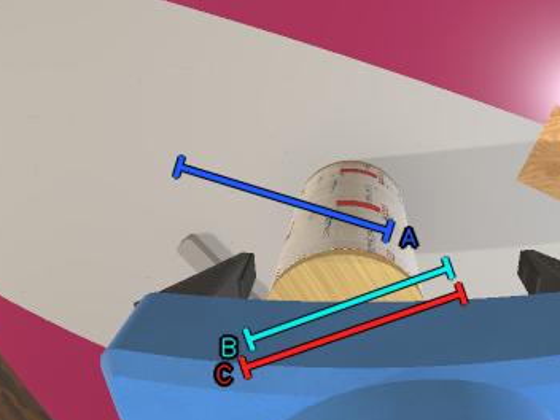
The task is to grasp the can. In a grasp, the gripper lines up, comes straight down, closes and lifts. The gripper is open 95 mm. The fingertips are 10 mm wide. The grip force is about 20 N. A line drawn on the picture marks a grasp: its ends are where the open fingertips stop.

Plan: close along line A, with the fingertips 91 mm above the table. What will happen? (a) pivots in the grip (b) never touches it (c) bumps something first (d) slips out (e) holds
c
